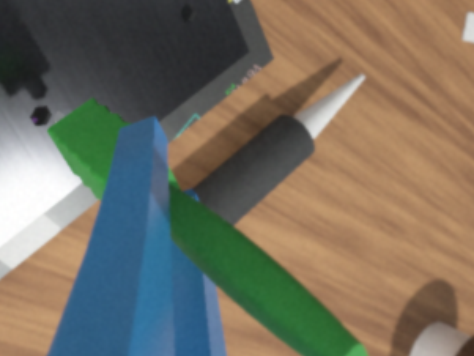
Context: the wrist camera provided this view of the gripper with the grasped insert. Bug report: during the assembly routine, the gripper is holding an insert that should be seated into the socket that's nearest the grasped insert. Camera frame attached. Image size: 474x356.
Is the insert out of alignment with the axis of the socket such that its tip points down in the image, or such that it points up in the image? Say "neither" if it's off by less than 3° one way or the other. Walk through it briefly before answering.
Tip at [62, 118]
50 mm back along its center line: [184, 221]
If it were straight, that would be at [194, 213]
The difference has a component of 6.0 px down in the image
At about 6.88 px/mm, that's 6.0 / 6.88 = 0.9 mm
Its rear end leans asin(0.9 / 50) = 1° that way, so its tip points up in the image
Answer: neither

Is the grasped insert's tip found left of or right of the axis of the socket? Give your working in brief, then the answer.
Tip at [62, 118], socket at [41, 116]
Gap along the axis ≈ 7.9 mm
Pushed straight in, it lands at [50, 109]
Its miss has a component of 9.3 px right
Scale that way ≈ 4.37 px/mm
Offset = 9.3 / 4.37 = 2.1 mm
Answer: right

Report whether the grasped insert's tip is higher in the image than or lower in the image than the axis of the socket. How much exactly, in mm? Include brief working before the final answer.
Tip at [62, 118], socket at [41, 116]
Gap along the axis ≈ 7.9 mm
Pushed straight in, it lands at [50, 109]
Its miss has a component of 5.4 px up in the image
Scale that way ≈ 4.33 px/mm
Offset = 5.4 / 4.33 = 1.2 mm
Answer: higher, 1.2 mm
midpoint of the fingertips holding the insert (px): [164, 167]
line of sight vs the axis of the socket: 24°
